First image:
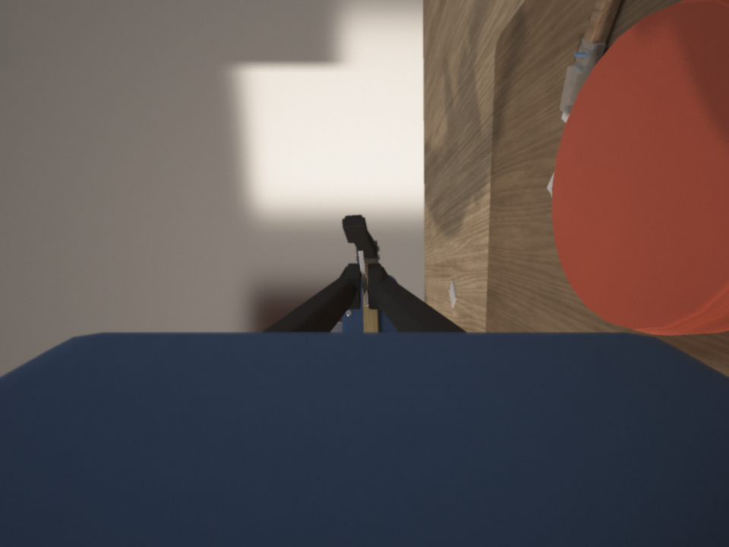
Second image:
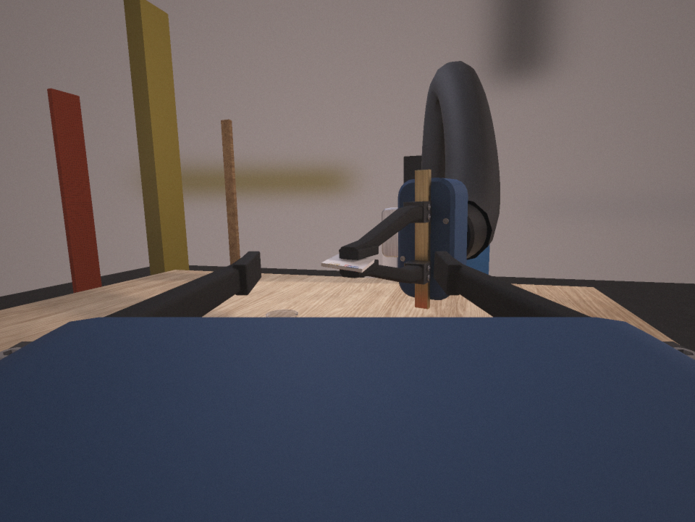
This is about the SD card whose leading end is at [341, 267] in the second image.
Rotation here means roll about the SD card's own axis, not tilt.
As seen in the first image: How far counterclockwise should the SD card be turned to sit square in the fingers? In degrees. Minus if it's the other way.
-7.2

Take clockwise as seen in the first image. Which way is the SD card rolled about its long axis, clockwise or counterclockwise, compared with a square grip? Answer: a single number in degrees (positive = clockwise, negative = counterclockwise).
-7.2

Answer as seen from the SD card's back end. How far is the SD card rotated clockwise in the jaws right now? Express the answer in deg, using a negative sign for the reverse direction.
-7.2
